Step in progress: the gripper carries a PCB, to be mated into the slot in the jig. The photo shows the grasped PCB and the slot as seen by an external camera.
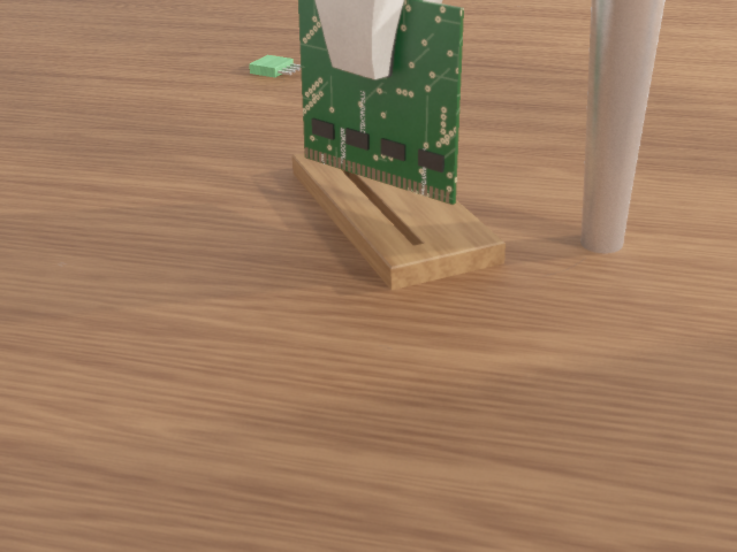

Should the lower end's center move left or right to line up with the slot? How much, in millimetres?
right, 0.5 mm
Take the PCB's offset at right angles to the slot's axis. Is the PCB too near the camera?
No
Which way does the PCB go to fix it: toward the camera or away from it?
Toward the camera, 1.3 mm.
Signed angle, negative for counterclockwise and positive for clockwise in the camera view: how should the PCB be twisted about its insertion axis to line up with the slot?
29.4°
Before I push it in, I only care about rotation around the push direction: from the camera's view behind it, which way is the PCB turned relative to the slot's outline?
Counterclockwise
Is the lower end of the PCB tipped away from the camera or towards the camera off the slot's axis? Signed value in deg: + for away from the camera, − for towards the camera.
-0.4
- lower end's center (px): [376, 179]
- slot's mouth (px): [378, 202]
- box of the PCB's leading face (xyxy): [306, 157, 453, 204]
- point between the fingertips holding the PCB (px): [374, 69]
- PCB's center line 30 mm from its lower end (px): [376, 88]
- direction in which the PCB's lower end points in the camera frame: [0.00, 0.87, 0.49]
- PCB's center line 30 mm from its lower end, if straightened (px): [374, 88]
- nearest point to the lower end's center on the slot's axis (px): [378, 181]
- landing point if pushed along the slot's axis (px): [377, 200]
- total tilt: 1.2°
